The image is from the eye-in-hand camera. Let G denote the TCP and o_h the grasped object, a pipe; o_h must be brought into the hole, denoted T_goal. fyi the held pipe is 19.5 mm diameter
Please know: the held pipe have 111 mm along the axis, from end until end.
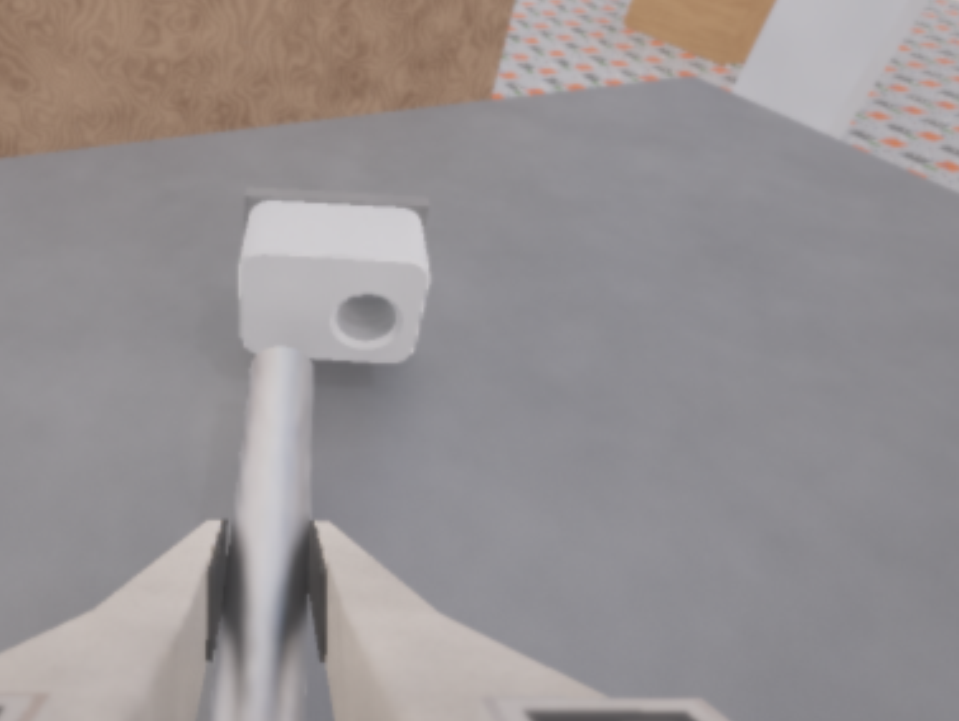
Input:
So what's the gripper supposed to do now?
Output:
Shift the pipe 0.026 m right and 0.002 m towards the camera. Then push it straight in.

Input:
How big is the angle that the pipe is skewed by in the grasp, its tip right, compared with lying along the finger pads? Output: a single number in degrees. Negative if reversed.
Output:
3
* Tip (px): (282, 369)
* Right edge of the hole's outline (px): (396, 323)
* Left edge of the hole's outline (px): (336, 321)
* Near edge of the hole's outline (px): (368, 298)
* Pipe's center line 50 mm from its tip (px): (271, 511)
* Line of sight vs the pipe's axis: 46 degrees
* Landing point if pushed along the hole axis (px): (286, 325)
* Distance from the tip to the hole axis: 0.026 m
